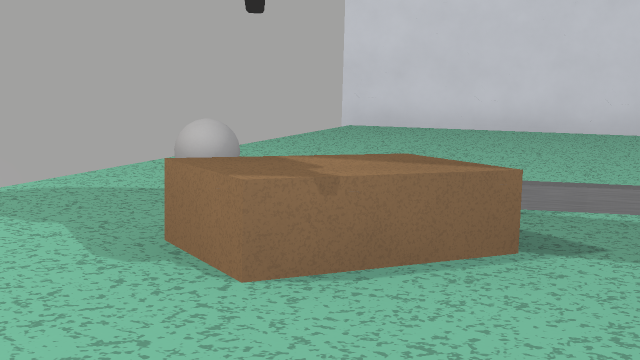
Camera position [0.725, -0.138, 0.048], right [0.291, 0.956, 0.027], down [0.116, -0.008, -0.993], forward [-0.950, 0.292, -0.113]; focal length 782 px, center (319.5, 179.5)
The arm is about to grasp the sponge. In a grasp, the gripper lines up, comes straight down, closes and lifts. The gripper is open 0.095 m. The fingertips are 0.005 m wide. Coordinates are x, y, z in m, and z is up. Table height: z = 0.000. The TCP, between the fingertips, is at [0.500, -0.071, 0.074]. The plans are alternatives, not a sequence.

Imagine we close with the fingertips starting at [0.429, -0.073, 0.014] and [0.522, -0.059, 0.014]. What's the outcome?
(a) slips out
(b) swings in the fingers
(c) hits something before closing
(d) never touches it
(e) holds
c

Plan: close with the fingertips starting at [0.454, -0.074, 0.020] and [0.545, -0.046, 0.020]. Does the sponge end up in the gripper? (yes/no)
yes

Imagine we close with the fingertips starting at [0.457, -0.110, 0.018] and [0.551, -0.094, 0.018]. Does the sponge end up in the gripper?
Yes

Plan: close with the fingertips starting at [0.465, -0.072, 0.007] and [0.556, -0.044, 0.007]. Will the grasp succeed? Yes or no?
Yes

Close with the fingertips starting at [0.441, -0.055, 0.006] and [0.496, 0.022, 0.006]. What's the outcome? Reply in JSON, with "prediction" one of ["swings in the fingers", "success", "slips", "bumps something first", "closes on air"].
{"prediction": "slips"}

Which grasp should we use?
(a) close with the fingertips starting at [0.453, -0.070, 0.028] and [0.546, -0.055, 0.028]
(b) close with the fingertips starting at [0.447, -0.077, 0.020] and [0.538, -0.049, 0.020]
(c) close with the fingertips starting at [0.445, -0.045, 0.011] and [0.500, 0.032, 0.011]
(b)

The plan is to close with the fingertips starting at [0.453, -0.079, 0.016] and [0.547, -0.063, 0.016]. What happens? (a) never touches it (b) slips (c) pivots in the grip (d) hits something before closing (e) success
e
